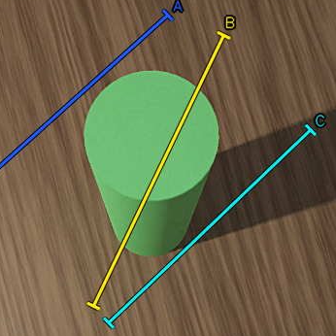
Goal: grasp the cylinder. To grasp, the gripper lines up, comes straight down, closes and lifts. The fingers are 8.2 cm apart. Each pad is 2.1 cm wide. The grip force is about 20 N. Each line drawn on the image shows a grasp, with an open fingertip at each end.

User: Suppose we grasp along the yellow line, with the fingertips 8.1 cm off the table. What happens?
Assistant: It's held firmly, and lifts cleanly.
